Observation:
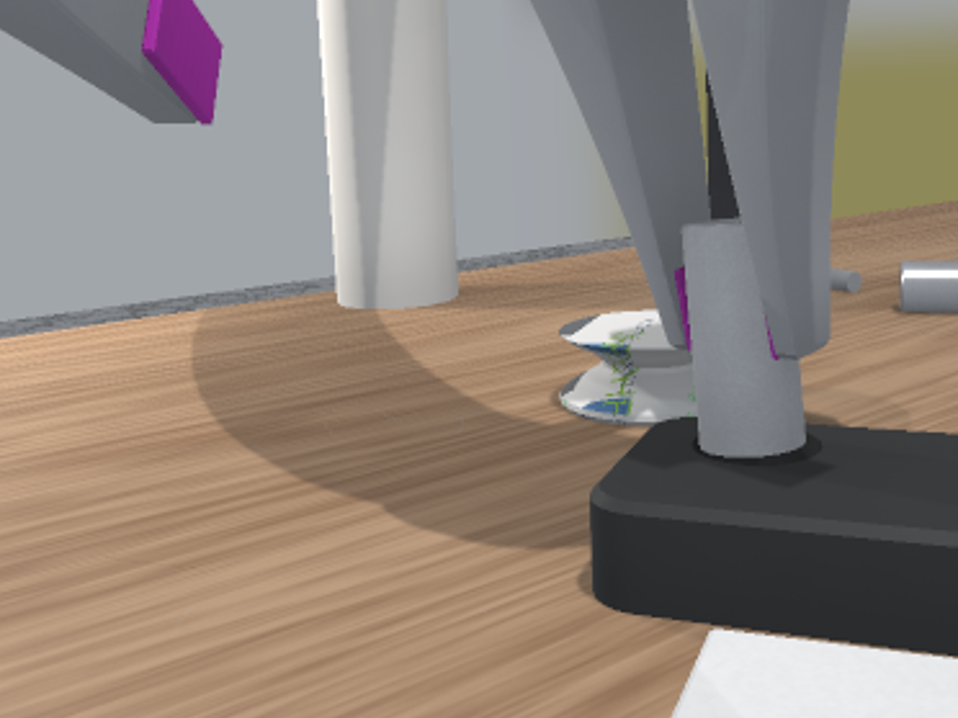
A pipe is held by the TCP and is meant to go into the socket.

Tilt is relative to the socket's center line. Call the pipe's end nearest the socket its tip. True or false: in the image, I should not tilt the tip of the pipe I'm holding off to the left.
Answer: False

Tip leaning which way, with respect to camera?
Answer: Toward the camera.

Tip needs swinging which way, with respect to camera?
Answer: Away from the camera.

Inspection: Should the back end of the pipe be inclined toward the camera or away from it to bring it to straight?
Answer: The back end should be inclined 3° toward the camera.

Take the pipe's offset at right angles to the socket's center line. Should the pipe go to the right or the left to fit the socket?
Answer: It should go to the right.

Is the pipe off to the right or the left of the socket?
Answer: It's off to the left.
